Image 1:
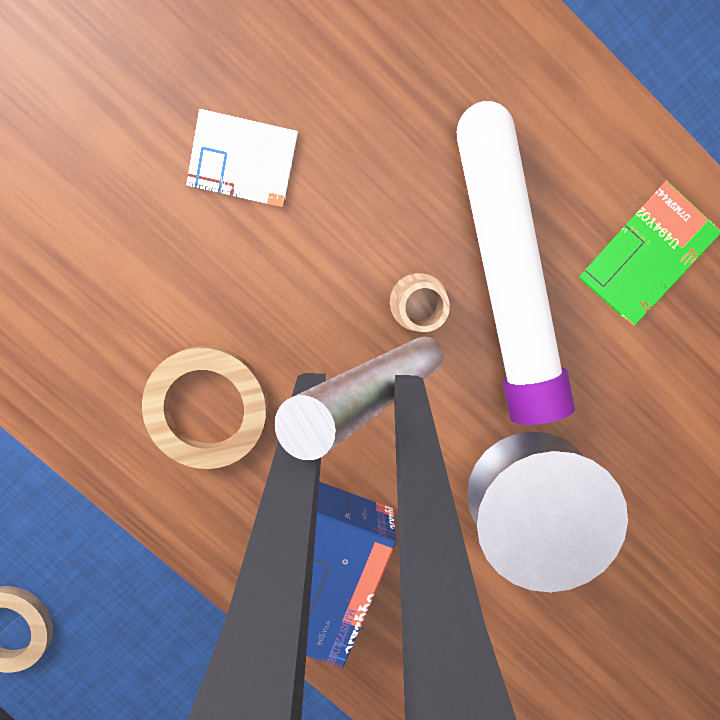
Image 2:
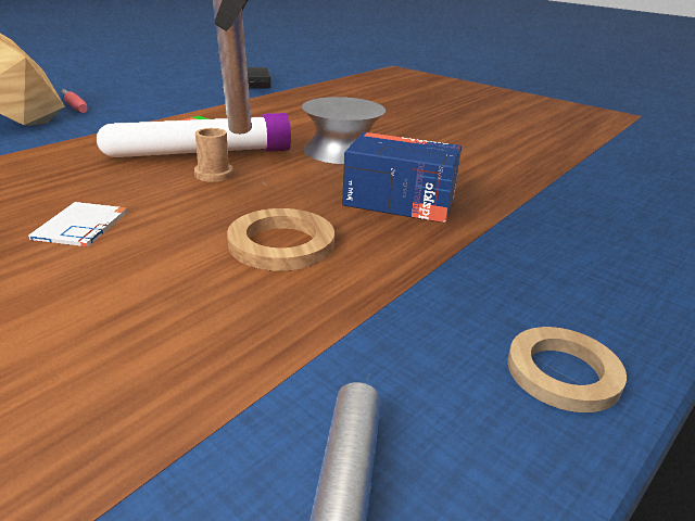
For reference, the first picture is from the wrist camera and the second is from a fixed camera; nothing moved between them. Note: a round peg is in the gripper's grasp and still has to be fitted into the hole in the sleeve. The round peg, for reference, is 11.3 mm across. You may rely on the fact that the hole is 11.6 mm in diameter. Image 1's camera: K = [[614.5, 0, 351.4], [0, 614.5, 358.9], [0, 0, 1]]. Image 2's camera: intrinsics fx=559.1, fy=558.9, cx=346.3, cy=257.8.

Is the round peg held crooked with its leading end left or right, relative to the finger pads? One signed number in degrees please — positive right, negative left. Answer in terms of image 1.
19
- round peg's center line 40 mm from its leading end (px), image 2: (232, 50)
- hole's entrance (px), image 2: (210, 132)
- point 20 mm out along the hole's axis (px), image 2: (207, 90)
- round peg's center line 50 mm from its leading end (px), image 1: (371, 387)

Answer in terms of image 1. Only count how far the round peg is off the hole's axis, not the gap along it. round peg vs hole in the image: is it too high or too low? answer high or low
low

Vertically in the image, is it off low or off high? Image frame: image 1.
Low

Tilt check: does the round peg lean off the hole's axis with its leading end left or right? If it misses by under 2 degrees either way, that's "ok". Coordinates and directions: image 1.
right

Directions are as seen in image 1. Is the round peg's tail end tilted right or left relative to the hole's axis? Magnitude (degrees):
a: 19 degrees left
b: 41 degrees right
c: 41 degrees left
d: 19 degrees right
a
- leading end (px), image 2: (240, 127)
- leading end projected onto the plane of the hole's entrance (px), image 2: (240, 133)
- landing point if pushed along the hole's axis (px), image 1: (424, 353)
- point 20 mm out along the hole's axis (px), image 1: (431, 313)
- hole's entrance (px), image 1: (424, 307)
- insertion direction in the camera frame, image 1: [0.02, -0.17, 0.99]
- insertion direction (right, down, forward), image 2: [-0.05, 0.86, 0.50]
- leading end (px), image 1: (425, 355)
